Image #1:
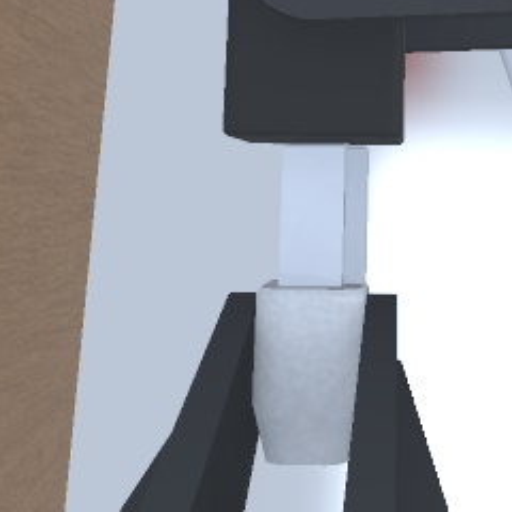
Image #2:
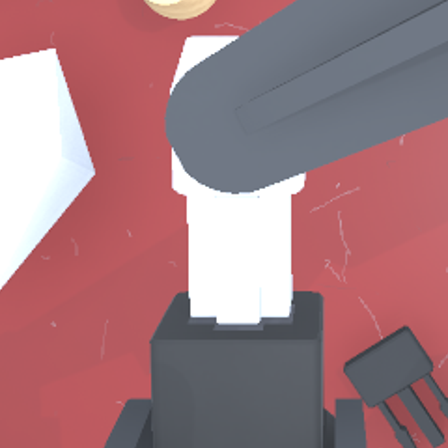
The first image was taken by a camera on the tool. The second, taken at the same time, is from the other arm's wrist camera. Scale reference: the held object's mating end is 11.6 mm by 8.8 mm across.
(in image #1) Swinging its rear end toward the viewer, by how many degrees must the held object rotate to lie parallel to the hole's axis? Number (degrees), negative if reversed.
0

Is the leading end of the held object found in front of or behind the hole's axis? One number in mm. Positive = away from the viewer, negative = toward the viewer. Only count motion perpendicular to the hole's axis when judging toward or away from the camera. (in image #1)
0.0

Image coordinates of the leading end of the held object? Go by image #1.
(319, 146)

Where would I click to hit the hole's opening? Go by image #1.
(319, 140)

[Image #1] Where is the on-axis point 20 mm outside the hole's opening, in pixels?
(313, 325)

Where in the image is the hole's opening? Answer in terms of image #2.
(242, 313)

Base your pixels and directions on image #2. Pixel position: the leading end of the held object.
(242, 308)

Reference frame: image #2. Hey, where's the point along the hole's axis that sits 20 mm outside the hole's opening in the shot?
(240, 150)

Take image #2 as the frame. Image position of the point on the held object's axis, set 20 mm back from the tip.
(240, 144)

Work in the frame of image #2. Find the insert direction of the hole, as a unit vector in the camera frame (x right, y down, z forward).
[0.00, 0.99, 0.16]

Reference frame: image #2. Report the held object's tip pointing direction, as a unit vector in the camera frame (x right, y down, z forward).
[0.00, 0.99, 0.16]

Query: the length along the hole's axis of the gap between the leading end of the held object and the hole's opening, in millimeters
0.6

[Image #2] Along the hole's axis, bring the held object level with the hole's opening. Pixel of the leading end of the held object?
(242, 313)

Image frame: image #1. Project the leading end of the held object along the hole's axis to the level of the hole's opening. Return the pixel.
(319, 140)
